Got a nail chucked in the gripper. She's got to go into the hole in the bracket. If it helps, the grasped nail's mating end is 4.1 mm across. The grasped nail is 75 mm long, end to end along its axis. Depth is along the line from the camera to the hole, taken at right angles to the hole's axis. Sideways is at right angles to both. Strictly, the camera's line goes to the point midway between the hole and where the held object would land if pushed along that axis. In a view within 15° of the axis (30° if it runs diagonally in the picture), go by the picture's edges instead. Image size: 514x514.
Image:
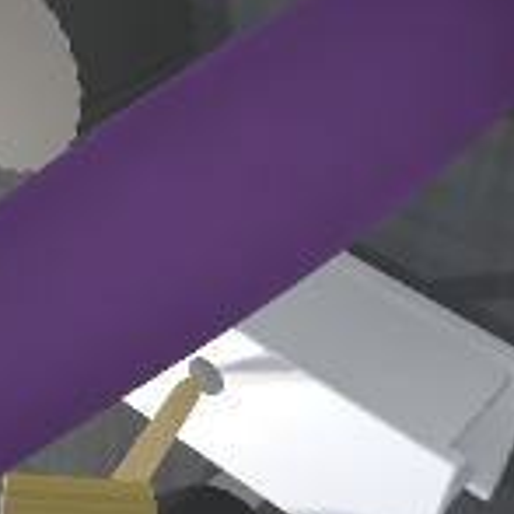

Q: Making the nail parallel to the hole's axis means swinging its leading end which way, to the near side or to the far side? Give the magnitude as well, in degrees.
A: Near side, 26 degrees
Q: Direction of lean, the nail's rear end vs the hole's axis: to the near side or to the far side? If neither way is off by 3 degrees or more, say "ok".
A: Near side
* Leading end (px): [197, 377]
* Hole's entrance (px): [205, 376]
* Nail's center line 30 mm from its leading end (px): [144, 456]
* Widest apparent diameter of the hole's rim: 44 px
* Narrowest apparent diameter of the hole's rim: 28 px
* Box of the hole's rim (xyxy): [188, 357, 223, 395]
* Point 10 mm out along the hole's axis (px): [166, 409]
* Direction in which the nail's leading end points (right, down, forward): [0.31, -0.21, 0.93]
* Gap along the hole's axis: 1.4 mm
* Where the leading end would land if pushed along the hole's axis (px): [202, 372]
